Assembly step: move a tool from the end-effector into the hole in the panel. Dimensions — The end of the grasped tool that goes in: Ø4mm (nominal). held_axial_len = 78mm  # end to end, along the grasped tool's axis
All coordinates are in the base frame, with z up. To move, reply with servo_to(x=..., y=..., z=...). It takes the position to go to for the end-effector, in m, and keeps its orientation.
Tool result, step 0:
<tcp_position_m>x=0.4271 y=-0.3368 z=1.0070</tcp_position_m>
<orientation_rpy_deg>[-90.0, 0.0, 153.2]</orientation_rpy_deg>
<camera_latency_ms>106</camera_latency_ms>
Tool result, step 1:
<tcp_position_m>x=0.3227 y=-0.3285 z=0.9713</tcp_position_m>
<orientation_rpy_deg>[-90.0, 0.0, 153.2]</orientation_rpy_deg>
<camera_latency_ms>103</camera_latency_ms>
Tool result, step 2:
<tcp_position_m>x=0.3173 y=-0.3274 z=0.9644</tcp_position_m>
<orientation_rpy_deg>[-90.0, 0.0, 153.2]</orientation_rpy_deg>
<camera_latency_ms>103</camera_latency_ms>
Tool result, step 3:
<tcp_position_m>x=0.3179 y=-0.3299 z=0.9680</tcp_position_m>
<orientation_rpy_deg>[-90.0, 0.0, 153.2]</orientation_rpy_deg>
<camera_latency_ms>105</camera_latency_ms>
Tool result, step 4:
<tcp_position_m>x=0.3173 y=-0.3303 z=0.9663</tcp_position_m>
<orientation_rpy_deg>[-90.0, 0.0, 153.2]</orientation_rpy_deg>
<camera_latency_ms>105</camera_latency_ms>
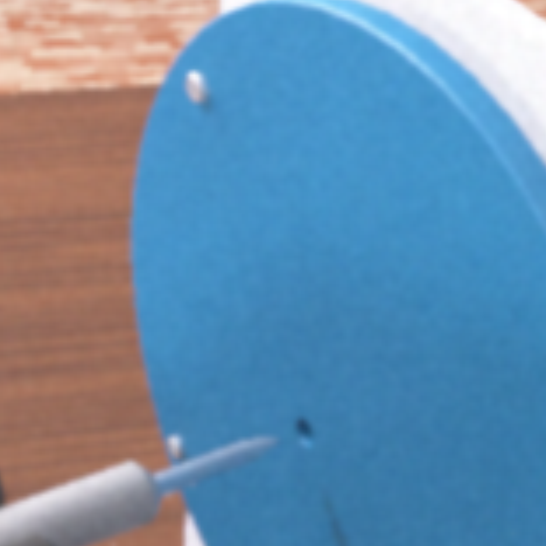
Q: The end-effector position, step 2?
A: x=0.3173 y=-0.3274 z=0.9644
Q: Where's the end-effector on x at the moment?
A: 0.3173 m
